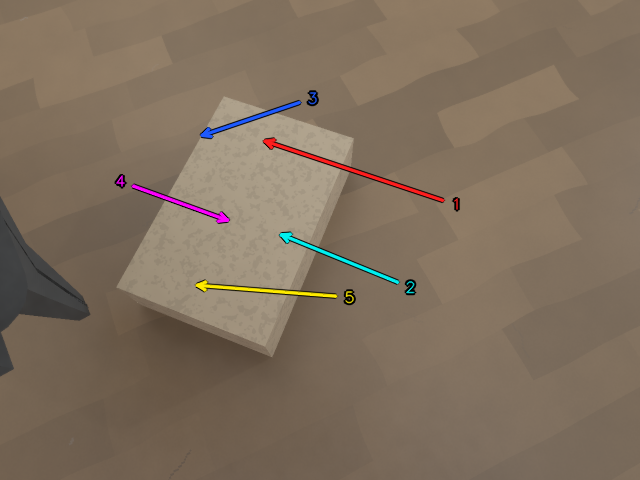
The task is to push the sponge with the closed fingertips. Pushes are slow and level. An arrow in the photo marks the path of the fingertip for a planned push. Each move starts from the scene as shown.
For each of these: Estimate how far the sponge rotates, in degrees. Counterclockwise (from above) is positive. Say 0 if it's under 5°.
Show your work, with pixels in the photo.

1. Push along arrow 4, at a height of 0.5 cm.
Center of mass: [247, 221]
Path: [133, 186] to [227, 220]
Looking along the push, its line passes 0.1 cm left of the center of mass.
That leaves almost no lever to turn it.
Answer: 0

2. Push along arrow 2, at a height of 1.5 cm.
Center of mass: [247, 221]
Path: [397, 282] to [281, 234]
The line of the push goes through the center of mass.
That leaves almost no lever to turn it.
Answer: 0
